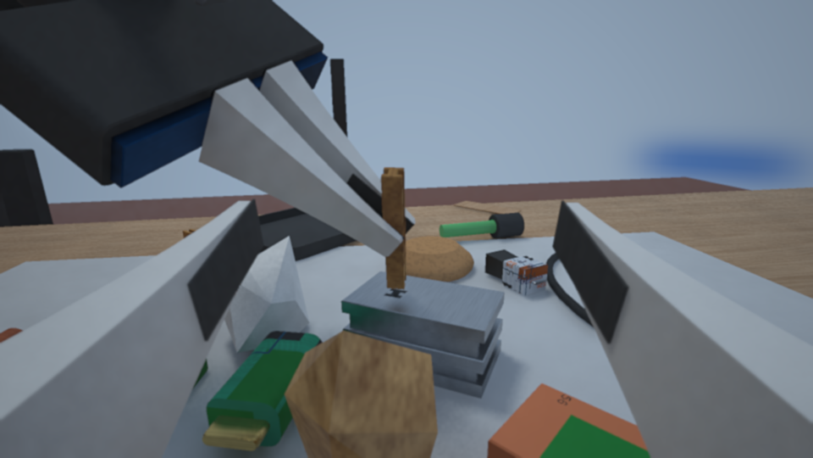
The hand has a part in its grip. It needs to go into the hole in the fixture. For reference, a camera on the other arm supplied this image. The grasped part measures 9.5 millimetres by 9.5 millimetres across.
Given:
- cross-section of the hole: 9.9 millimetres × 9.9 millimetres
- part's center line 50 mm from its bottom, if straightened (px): [395, 192]
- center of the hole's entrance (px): [395, 293]
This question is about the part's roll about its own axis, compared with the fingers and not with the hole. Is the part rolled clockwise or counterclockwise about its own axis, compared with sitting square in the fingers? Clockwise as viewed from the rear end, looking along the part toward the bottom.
counterclockwise
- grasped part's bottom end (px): [396, 283]
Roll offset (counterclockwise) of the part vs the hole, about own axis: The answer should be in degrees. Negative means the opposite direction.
17
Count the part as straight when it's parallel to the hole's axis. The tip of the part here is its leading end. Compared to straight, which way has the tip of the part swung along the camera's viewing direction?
Away from the camera
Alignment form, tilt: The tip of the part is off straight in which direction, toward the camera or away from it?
The tip is off straight by 19° away from the camera.
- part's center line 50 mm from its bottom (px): [393, 205]
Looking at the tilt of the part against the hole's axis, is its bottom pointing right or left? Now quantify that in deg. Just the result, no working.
right, 1°
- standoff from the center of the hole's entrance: 7.2 mm
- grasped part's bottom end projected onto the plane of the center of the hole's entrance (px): [397, 295]
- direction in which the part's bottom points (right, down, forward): [0.01, 0.81, 0.58]
